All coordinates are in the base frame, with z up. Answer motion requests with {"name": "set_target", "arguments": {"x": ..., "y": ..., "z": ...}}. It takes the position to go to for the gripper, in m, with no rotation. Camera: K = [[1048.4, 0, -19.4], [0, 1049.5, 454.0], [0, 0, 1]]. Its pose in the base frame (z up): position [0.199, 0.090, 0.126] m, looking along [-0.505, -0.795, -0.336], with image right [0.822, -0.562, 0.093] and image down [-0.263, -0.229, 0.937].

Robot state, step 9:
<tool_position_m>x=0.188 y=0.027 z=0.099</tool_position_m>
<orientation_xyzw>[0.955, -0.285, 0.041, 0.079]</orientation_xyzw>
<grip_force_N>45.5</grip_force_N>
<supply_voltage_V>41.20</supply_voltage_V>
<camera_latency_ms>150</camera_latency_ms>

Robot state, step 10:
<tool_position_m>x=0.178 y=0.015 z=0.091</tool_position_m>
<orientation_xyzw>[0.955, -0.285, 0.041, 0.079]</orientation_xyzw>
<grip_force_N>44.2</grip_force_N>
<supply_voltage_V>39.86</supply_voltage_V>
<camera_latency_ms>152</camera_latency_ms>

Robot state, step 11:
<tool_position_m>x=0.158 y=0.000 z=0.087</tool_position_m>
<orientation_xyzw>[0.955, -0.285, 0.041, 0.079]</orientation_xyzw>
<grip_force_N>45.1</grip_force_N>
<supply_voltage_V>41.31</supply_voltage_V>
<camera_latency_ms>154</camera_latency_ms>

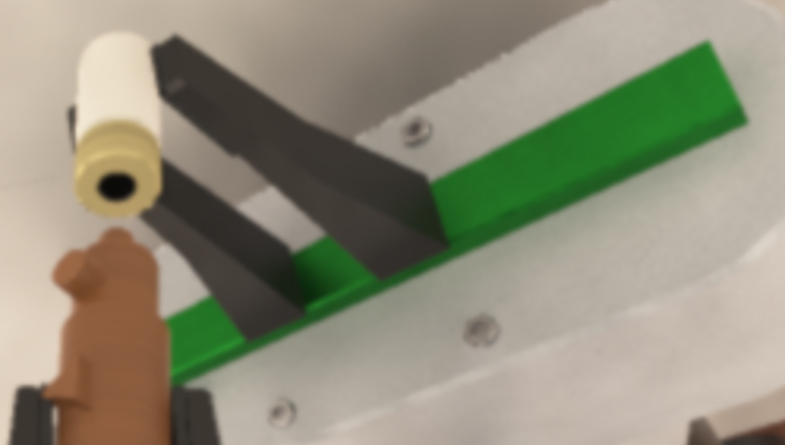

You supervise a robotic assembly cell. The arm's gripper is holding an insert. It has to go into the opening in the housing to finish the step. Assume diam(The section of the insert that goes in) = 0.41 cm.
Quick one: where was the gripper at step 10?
x=0.178 y=0.015 z=0.091
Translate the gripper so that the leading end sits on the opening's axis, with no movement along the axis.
{"name": "set_target", "arguments": {"x": 0.158, "y": 0.000, "z": 0.087}}
